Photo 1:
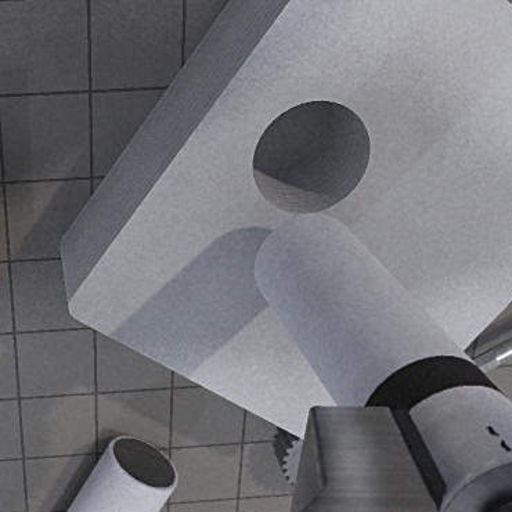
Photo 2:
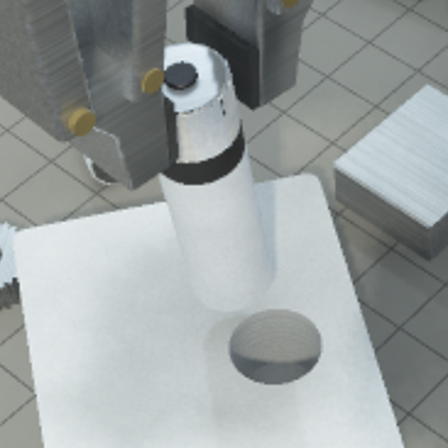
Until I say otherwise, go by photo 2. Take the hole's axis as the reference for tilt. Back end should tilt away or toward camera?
away

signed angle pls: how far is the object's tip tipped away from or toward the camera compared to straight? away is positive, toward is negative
+3°

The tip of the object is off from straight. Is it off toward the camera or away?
away

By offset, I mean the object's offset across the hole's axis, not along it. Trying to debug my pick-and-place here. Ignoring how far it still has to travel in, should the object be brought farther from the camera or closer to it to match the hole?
Closer

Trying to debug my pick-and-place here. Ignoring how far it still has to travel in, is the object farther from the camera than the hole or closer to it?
Farther

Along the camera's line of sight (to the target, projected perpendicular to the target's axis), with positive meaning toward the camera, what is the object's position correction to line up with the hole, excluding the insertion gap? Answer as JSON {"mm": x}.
{"mm": 13.0}

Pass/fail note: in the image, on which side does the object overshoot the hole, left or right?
Left

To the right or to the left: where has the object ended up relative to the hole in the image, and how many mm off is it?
To the left, 7.8 mm

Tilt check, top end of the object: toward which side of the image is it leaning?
Left
